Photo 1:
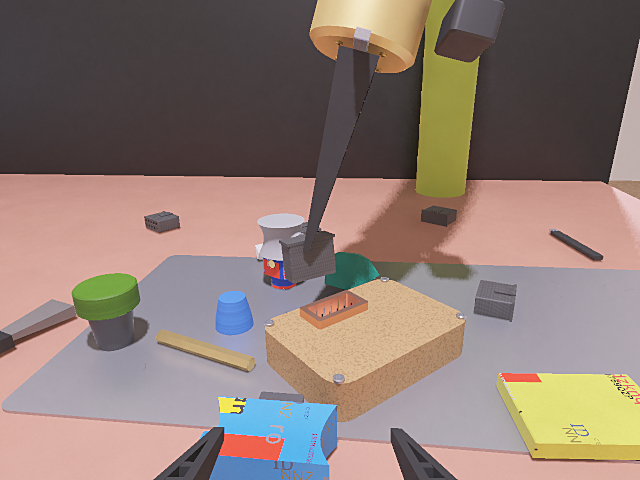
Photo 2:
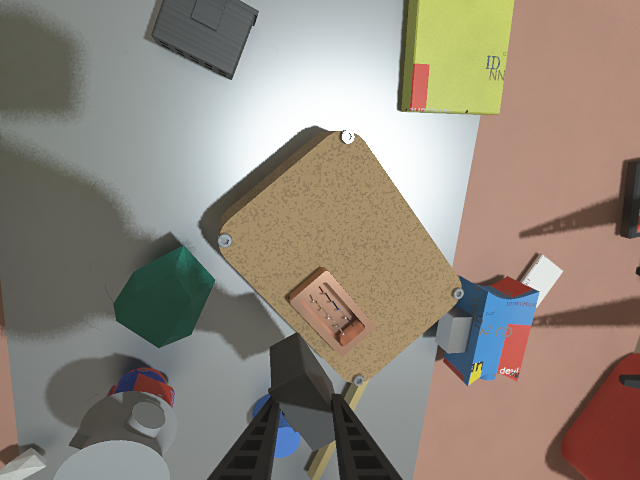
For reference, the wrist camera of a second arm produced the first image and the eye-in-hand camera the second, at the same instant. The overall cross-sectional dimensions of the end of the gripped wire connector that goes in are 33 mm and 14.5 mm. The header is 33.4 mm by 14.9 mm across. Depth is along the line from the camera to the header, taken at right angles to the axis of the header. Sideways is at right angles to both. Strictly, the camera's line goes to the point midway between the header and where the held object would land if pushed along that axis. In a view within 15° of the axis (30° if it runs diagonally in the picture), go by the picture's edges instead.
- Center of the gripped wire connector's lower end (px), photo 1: (310, 275)
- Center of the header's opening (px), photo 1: (334, 304)
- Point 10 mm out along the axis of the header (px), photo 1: (334, 290)
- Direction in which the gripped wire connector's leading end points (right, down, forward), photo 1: [0.09, 0.96, 0.25]
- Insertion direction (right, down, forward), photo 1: [0.01, 0.94, 0.35]
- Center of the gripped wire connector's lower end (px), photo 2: (301, 366)
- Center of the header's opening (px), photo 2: (334, 315)
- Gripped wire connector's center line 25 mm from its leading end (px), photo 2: (309, 409)
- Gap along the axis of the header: 12.4 mm
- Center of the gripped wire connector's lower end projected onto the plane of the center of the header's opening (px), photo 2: (296, 350)
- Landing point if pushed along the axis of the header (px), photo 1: (311, 291)
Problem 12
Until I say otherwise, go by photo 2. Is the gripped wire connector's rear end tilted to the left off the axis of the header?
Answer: Yes
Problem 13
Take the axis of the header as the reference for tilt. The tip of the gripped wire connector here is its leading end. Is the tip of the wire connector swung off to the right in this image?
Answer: Yes.
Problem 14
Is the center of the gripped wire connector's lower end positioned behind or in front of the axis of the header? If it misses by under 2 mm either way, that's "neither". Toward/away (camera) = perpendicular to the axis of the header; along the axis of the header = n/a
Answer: Behind
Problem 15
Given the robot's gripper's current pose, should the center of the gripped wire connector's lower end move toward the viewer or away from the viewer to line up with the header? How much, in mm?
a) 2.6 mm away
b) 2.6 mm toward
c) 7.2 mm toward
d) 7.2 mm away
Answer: c
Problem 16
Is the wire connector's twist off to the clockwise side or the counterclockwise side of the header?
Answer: clockwise
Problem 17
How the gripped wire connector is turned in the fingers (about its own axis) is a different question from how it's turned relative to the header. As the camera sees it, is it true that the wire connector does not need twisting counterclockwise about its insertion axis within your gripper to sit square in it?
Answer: Yes
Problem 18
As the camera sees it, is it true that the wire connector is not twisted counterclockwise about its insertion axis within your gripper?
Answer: No
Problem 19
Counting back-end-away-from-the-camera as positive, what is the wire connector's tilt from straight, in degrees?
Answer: 2 degrees
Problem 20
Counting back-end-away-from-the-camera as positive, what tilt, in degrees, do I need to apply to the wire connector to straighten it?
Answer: -2 degrees
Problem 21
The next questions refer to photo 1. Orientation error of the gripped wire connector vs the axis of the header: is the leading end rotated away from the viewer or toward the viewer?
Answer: Toward
